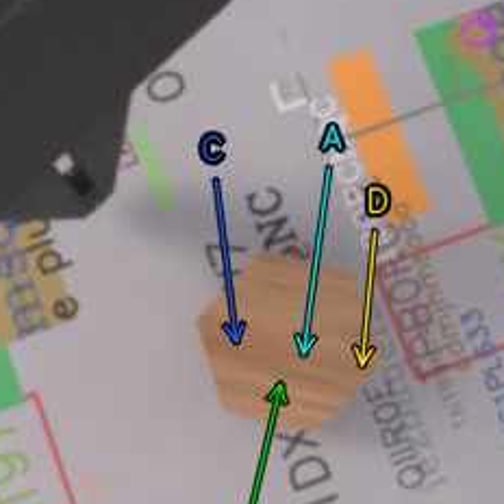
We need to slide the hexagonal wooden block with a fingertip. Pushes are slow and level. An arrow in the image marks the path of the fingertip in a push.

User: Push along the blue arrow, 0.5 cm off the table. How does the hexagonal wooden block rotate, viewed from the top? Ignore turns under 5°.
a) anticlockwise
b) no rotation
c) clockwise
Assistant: a
